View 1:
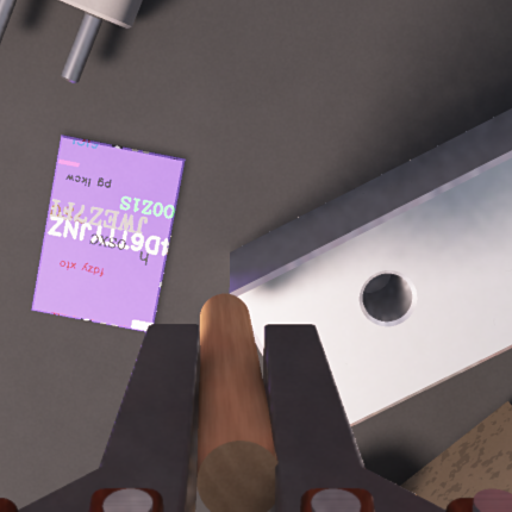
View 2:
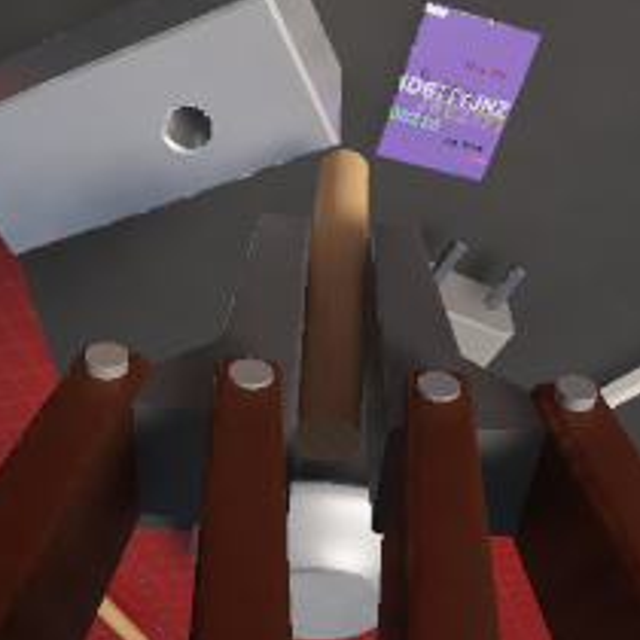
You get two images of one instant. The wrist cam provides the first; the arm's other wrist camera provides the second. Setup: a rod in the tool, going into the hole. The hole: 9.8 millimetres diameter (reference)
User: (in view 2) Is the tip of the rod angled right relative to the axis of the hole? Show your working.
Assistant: Tip at x=343, y=170
50 mm back along its center line: x=330, y=356
If it were straight, that would be at x=342, y=353
The difference has a component of 10.7 px left
At about 7.21 px/mm, that's 10.7 / 7.21 = 1.5 mm
Its rear end leans asin(1.5 / 50) = 2° that way, so its tip points right
Answer: Yes
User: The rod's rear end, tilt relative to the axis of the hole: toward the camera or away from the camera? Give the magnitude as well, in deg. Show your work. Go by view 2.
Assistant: Tip at x=343, y=170
50 mm back along its center line: x=330, y=356
If it were straight, that would be at x=342, y=353
The difference has a component of 5.4 px away from the camera
At about 5.3 px/mm, that's 5.4 / 5.3 = 1.0 mm
Its rear end leans asin(1.0 / 50) = 1° that way, so its tip points toward the camera
Answer: 1° away
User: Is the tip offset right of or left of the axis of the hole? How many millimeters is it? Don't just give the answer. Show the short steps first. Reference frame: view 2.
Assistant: Tip at x=343, y=170, hole at x=188, y=129
Gap along the axis ≈ 11.7 mm
Pushed straight in, it lands at x=344, y=141
Its miss has a component of 155.9 px right
Scale that way ≈ 4.97 px/mm
Offset = 155.9 / 4.97 = 31.4 mm
Answer: 31.4 mm right
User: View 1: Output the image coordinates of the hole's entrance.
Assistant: x=388, y=298
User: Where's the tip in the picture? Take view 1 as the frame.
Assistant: x=225, y=318
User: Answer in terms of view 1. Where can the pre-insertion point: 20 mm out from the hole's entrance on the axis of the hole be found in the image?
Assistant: x=409, y=329
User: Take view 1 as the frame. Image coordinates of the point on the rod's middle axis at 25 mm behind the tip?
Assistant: x=229, y=361
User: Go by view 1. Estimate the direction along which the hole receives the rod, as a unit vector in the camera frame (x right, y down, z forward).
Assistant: [0.00, -0.13, 0.99]
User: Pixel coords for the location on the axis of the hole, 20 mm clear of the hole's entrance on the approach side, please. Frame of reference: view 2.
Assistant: x=169, y=180
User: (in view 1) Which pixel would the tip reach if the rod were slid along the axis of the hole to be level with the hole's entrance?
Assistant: x=225, y=301
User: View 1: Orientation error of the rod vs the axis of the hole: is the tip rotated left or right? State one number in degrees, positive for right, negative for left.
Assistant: -2
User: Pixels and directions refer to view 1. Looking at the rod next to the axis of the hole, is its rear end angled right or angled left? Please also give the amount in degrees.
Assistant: 2° right
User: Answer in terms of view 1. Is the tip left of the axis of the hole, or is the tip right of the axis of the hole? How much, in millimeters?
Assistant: 30.2 mm left
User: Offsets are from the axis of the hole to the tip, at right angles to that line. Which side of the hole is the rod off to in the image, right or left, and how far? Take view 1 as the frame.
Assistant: Left, 30.2 mm
